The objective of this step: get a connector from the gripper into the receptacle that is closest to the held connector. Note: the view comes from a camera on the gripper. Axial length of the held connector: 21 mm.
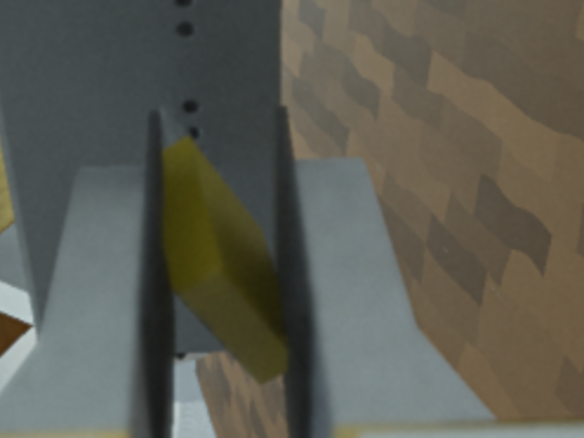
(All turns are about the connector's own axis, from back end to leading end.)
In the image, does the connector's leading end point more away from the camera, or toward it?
Away

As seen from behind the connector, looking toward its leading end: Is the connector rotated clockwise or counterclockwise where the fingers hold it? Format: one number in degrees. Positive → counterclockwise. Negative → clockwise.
28.4

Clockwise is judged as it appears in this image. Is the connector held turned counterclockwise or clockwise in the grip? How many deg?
Counterclockwise, 28.4°

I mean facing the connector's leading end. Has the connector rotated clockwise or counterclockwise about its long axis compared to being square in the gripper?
Clockwise
